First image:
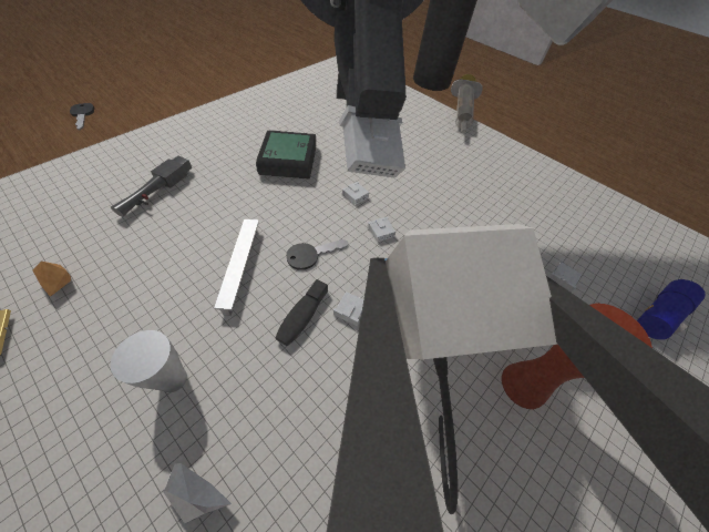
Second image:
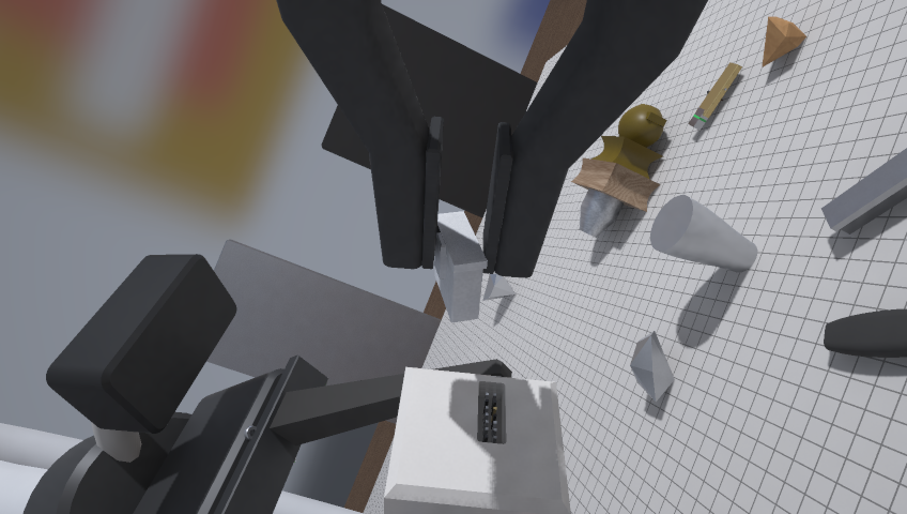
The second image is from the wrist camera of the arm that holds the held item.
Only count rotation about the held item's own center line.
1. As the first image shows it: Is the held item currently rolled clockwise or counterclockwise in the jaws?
Clockwise

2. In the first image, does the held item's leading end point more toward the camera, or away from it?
Toward
